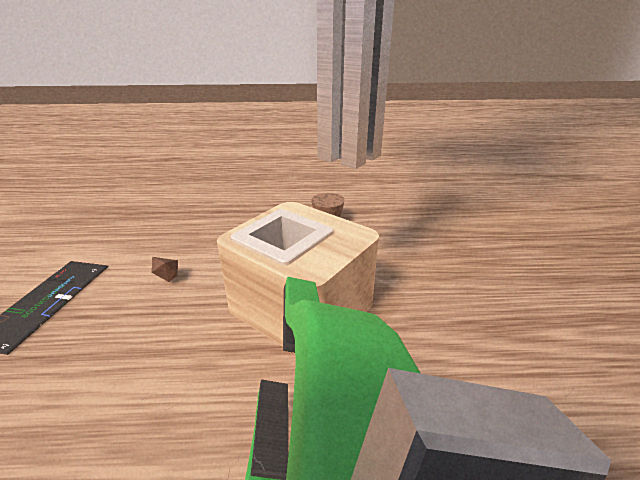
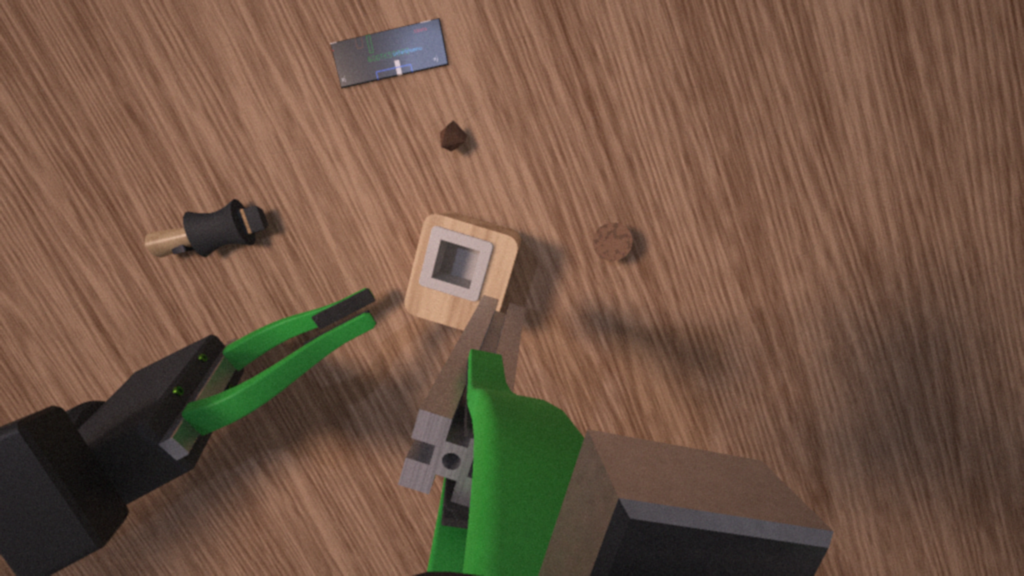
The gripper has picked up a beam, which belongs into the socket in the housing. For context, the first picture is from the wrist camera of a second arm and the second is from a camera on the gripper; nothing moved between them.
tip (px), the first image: (349, 157)
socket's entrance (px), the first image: (282, 232)
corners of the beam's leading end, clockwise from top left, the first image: (317, 158), (344, 147), (380, 156), (355, 169)
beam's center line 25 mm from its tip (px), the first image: (351, 97)
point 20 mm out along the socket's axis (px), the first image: (280, 190)
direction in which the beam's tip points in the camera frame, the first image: [0.00, 0.85, 0.53]
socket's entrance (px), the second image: (455, 264)
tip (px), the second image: (498, 320)
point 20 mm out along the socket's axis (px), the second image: (447, 271)
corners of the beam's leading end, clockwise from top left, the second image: (483, 294), (524, 307), (512, 346), (472, 333)
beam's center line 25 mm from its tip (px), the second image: (492, 338)
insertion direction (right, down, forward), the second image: [0.07, -0.22, 0.97]
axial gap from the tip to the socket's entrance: 28.6 mm
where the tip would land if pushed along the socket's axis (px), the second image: (503, 305)
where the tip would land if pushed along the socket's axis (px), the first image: (347, 214)
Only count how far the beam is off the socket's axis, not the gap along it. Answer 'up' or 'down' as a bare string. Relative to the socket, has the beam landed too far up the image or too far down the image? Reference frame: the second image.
down
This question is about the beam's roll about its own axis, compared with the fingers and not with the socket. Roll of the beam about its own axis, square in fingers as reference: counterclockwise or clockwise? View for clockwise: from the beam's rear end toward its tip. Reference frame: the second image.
clockwise
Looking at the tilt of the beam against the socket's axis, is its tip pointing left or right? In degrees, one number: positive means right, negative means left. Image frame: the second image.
0.0
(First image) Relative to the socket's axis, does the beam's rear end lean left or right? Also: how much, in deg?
0.0°
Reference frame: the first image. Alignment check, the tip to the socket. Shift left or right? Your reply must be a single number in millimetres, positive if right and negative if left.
-29.7
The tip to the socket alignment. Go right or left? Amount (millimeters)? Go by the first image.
29.7 mm left
